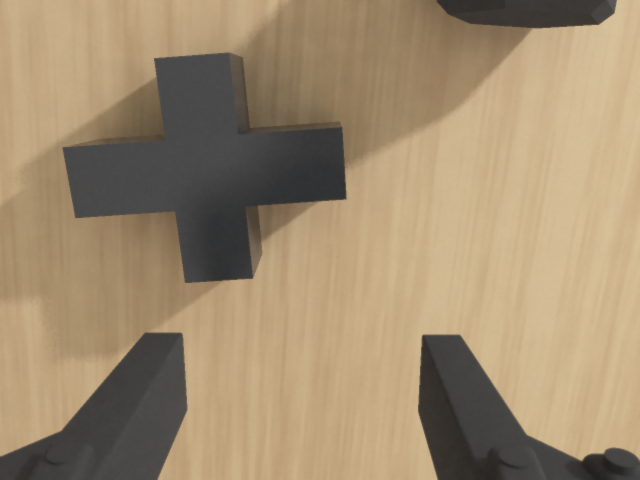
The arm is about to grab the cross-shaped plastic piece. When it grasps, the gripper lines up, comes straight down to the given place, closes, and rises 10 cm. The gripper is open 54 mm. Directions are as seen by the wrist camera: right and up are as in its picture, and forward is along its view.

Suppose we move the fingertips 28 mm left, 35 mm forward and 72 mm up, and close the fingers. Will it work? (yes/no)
no

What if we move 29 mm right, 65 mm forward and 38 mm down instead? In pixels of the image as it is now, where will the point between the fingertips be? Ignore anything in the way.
[392, 441]
